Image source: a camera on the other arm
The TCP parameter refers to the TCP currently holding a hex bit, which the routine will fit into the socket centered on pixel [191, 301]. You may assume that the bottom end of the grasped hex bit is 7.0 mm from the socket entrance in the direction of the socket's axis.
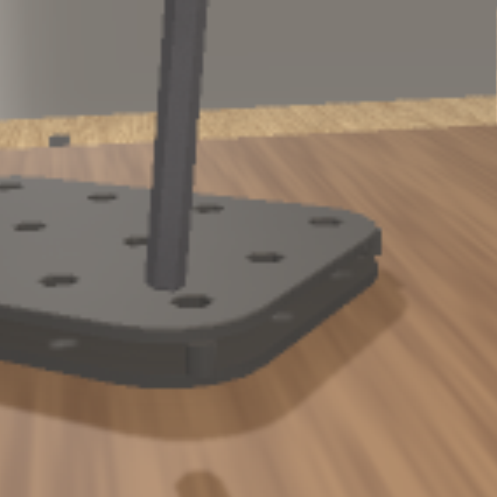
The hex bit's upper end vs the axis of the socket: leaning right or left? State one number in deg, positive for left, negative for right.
-6
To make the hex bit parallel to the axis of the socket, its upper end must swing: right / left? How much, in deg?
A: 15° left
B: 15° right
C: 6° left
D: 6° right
C
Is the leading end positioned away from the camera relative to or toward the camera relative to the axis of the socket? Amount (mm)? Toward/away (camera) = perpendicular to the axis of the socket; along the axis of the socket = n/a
toward, 12.9 mm
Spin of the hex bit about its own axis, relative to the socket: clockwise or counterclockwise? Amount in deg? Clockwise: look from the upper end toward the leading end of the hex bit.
Can't tell exactly from this view: somewhere between 13° clockwise and 28° counterclockwise. A closer look or another angle would help.
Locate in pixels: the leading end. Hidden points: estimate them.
(164, 286)
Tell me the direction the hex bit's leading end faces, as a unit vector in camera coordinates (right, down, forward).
[-0.06, 0.98, 0.21]
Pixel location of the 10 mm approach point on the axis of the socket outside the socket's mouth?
(190, 246)
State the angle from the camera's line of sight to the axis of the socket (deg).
71°
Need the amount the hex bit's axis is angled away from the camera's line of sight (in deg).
73°
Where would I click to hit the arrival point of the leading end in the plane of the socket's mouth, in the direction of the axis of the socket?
(166, 326)
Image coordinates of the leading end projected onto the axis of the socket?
(190, 263)
